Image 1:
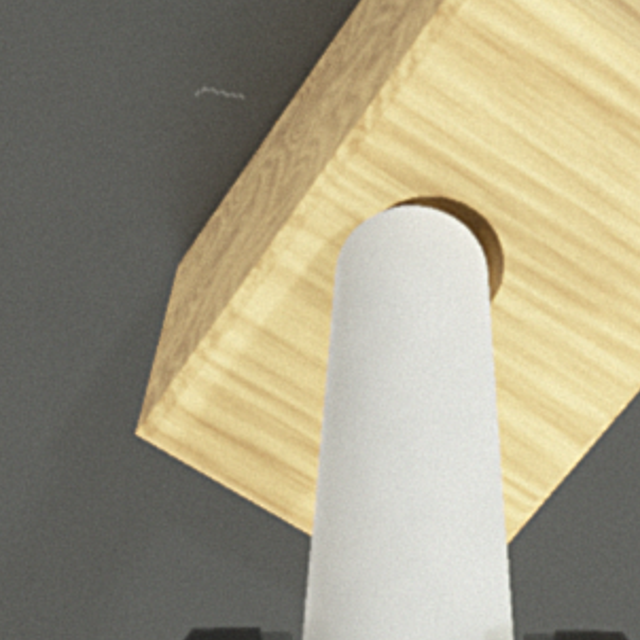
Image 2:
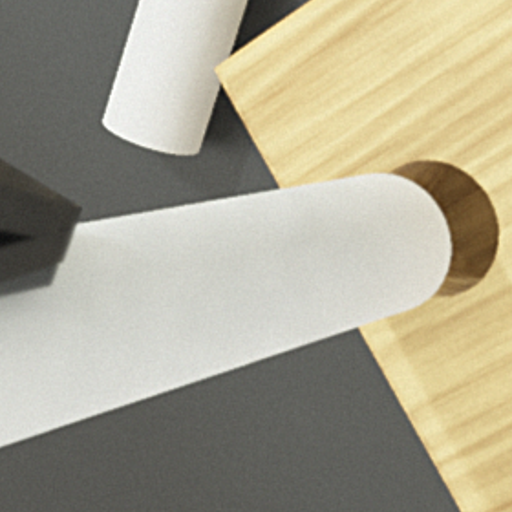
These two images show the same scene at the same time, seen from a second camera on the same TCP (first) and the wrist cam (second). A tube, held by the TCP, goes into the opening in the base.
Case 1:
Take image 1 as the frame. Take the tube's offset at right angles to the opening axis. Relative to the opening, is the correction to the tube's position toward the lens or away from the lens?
Away from the lens
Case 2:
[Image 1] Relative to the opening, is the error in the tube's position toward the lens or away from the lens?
Toward the lens
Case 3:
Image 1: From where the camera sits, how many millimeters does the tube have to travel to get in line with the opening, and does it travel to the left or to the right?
2.0 mm, to the right
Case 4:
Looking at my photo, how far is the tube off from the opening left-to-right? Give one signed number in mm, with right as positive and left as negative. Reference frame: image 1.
-2.0 mm
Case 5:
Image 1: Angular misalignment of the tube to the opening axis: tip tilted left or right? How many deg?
0.0°
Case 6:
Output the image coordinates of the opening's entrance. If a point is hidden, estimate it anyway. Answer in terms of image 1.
(430, 265)
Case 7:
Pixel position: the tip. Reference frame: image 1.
(411, 277)
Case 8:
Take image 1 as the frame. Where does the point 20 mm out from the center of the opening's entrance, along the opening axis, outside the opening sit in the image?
(431, 350)
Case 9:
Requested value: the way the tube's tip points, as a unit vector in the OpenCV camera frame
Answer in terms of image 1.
[-0.02, -0.54, 0.84]
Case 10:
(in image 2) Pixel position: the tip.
(383, 242)
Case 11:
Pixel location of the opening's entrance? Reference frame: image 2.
(431, 228)
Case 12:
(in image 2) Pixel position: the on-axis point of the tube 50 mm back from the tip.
(150, 301)
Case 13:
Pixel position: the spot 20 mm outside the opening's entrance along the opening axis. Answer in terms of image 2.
(356, 247)
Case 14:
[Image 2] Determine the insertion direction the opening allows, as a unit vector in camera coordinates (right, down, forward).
[0.64, 0.00, 0.77]
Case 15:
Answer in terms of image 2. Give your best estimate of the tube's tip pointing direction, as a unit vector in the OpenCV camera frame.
[0.64, 0.00, 0.77]
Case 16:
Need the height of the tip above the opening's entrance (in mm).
7.3 mm
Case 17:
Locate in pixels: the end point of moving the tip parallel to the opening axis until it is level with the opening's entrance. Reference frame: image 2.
(409, 236)
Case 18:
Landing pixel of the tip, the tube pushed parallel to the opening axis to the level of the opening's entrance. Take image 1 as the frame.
(411, 248)
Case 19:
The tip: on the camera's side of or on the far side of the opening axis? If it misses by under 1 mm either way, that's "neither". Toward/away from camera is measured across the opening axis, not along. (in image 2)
Far side
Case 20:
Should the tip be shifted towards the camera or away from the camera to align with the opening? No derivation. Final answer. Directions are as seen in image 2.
Towards
